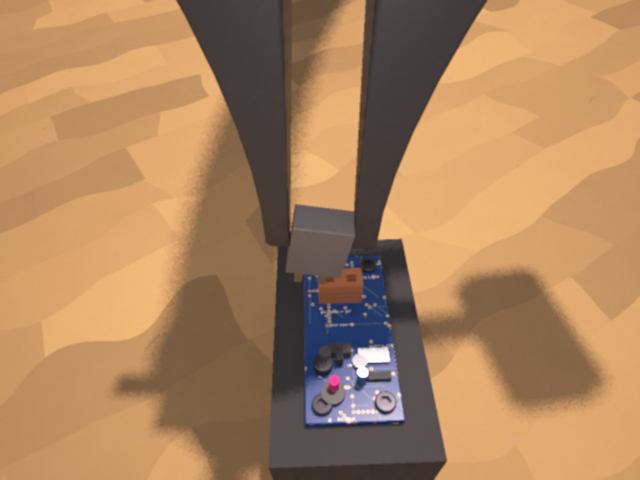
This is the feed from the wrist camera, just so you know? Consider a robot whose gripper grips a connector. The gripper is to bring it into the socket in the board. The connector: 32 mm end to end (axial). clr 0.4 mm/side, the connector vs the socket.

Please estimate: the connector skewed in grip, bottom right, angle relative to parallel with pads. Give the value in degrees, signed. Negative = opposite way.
-7.3
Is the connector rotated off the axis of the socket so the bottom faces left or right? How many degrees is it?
Left, 9.3 degrees
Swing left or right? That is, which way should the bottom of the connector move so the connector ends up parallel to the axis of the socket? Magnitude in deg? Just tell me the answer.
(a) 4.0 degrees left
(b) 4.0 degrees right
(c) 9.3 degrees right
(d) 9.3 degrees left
c
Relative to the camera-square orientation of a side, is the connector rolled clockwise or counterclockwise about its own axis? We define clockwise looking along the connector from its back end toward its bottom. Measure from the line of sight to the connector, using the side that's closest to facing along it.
Counterclockwise
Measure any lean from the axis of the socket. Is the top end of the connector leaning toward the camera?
Yes
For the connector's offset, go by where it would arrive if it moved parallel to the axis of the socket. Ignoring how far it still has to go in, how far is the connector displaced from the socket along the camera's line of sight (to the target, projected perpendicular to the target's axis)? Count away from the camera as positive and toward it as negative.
-7.7 mm
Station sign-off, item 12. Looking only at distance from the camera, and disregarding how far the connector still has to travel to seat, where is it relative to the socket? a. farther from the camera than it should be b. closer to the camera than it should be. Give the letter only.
b
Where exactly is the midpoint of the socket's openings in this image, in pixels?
[340, 277]
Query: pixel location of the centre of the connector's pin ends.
[309, 279]
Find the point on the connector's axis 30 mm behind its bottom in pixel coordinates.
[323, 224]
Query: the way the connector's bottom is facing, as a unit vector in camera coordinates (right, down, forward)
[-0.14, 0.59, 0.80]
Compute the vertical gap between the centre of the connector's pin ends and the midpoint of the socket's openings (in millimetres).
9.4 mm
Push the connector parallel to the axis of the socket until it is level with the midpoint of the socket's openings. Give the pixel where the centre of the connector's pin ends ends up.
[310, 295]
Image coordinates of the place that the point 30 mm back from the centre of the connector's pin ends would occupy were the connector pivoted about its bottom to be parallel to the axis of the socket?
[306, 217]
